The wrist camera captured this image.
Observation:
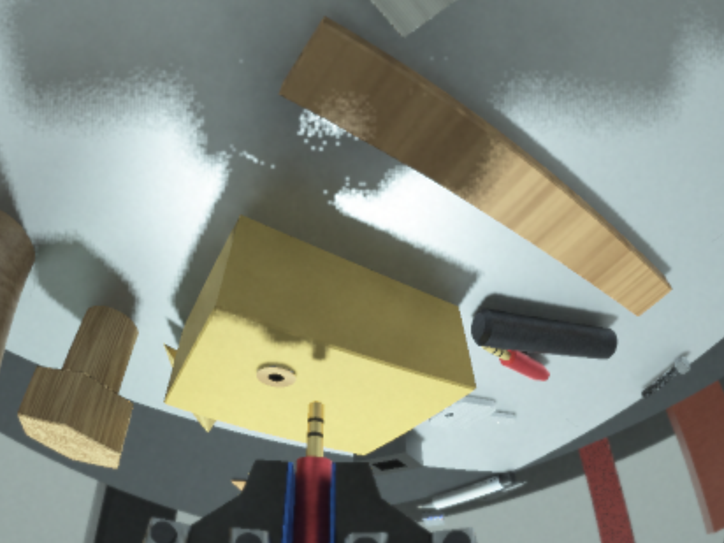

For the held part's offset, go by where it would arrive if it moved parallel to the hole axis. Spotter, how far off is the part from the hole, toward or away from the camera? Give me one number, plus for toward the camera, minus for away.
+4.0 mm
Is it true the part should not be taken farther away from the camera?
No
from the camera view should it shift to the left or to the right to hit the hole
to the left
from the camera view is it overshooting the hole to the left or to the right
to the right
